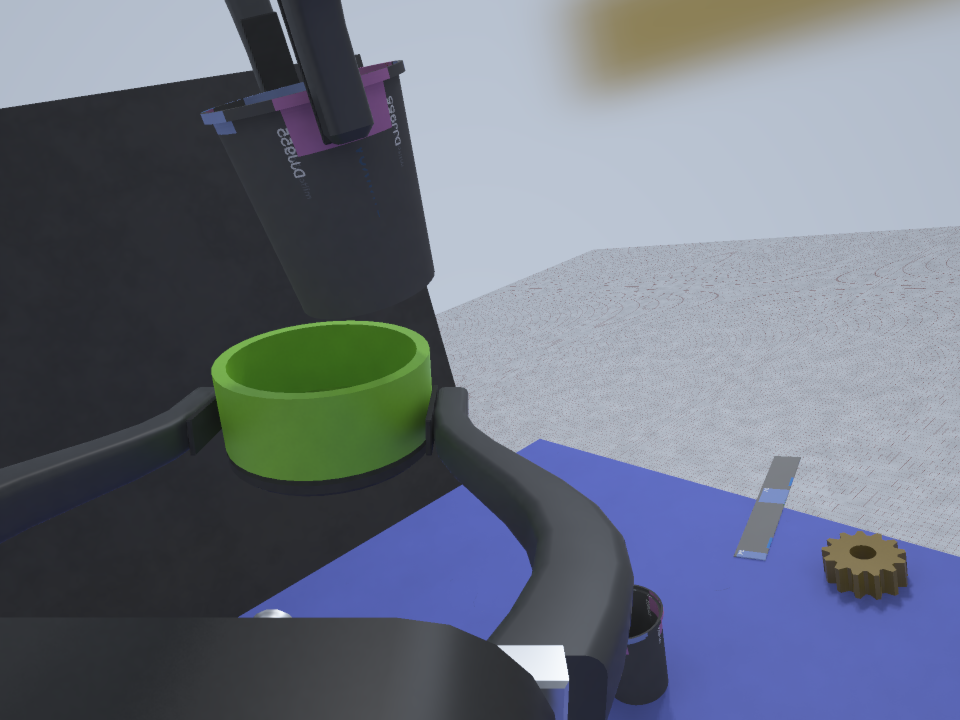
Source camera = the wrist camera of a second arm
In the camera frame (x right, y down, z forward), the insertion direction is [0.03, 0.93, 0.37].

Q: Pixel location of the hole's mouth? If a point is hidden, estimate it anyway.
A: (323, 354)

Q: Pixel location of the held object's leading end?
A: (369, 288)

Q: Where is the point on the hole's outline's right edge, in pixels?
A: (415, 344)

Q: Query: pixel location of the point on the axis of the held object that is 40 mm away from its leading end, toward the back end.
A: (312, 114)

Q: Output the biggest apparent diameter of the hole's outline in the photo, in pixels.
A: 192 px

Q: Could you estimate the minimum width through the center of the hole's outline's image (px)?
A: 65 px

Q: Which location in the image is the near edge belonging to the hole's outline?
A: (323, 391)

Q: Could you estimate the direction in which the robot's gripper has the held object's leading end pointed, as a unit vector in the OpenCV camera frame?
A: [0.22, 0.86, 0.46]

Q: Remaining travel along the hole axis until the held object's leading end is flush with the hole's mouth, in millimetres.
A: 14 mm

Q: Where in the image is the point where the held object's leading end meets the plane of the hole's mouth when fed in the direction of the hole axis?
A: (374, 345)

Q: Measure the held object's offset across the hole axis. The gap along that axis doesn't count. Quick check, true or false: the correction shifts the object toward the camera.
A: True

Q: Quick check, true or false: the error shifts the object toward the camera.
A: False

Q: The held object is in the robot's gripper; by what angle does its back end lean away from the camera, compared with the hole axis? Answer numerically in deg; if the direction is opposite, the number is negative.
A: -4

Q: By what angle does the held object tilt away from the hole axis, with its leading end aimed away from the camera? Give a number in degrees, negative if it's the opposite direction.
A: 4

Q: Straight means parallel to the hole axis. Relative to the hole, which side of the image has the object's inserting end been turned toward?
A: Right

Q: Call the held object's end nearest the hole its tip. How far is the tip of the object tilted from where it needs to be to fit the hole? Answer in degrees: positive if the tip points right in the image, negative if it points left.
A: +12°
